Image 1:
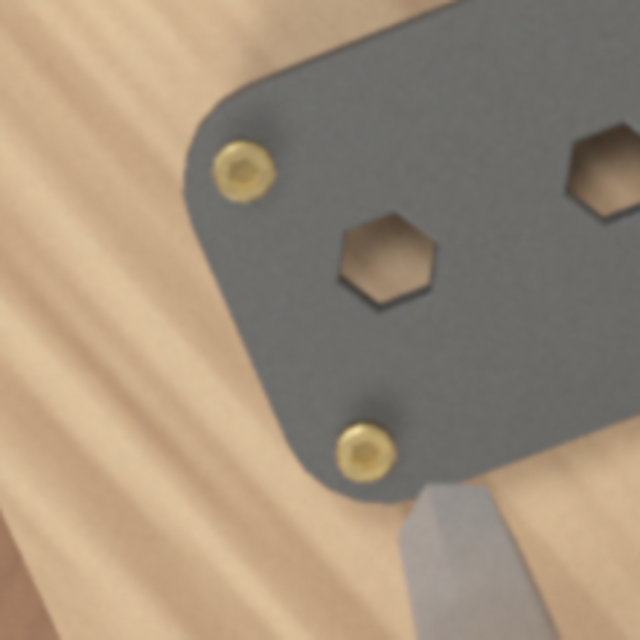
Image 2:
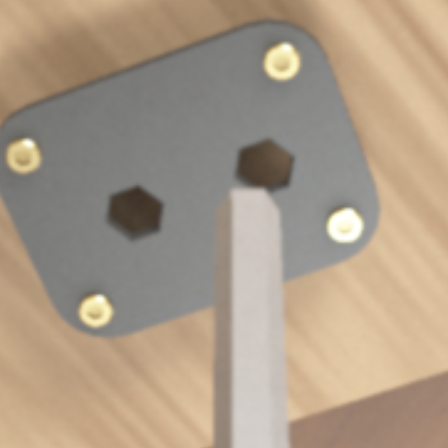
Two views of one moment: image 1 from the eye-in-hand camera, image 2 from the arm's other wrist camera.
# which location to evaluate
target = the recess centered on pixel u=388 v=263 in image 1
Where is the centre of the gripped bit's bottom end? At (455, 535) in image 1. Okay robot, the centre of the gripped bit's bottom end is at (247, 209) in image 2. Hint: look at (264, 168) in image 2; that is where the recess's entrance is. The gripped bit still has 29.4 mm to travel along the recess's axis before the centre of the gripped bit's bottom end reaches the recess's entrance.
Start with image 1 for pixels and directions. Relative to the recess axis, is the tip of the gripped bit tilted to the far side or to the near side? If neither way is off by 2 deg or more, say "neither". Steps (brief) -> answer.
If it were straight, the gripped bit would be seen about 28° from end-on
It's seen about 14° from end-on
Its tail end leans 28 - 14 = 14° to the near side, so its tip points to the far side
So: far side
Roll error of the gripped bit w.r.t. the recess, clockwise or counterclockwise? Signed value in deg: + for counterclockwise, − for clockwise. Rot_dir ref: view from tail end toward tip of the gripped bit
-22
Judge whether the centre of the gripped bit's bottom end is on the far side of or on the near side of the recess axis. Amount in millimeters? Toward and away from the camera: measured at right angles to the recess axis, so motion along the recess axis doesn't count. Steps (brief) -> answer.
Image 1: tip at (455, 535), recess at (388, 263)
Image 2: tip at (247, 209), recess at (264, 168)
Let g be the gap along the axis, d the offset away from image 1's camera, and s the offset to the right in image 1
s ≈ 1.2 mm
In image 1 it looks 16.6 mm out along the axis: 0.34 g + 0.94 d - 0.01 s = 16.6
In image 2 it looks 4.5 mm out along the axis: 0.37 g - 0.92 d + 0.1 s = 4.5
Solving: g = 29.4 mm, d = 7.1 mm
So: far side, 7.1 mm
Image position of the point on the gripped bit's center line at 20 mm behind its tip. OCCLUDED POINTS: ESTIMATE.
(487, 634)
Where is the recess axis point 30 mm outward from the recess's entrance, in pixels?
(417, 434)
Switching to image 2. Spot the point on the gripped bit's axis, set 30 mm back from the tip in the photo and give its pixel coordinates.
(250, 397)
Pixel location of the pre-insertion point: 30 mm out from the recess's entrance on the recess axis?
(267, 266)
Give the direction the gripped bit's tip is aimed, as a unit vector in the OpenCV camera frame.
[0.02, -0.63, 0.78]
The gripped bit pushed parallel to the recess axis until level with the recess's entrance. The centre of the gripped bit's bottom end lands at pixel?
(246, 119)
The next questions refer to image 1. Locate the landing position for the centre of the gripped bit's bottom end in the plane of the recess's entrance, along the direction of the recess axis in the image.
(420, 348)
